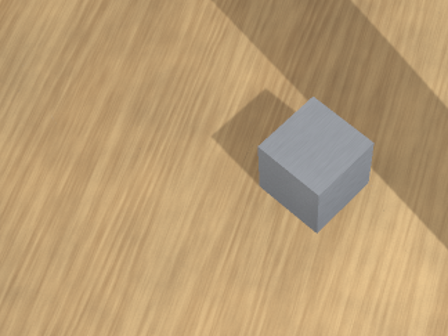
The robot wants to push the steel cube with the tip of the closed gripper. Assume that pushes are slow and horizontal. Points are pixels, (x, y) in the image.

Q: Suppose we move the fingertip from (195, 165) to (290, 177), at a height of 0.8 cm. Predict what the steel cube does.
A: It slides, and turns counterclockwise by about 10° (seen from above).
